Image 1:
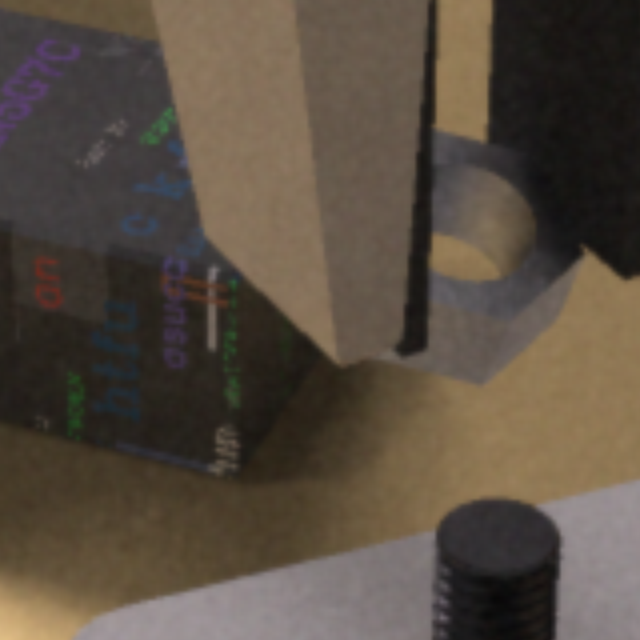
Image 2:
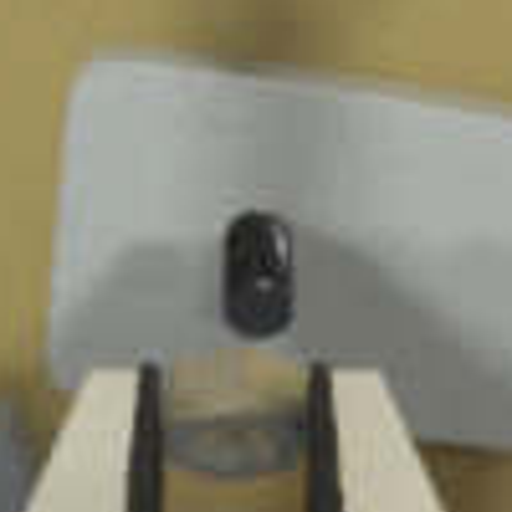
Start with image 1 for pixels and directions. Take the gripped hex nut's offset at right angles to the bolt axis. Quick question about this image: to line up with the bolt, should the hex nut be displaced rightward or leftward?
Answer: It should be displaced rightward.

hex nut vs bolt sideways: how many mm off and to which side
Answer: 4.2 mm, left

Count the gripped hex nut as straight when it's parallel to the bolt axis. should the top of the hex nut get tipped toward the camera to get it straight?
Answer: no

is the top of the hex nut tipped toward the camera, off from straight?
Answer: yes

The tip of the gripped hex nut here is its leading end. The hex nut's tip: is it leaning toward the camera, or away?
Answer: away

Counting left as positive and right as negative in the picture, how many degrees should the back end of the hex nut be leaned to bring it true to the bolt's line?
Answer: 12°

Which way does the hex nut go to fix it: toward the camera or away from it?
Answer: Toward the camera, 1.4 mm.

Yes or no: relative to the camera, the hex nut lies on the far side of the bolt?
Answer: Yes

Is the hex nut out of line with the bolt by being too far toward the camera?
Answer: No
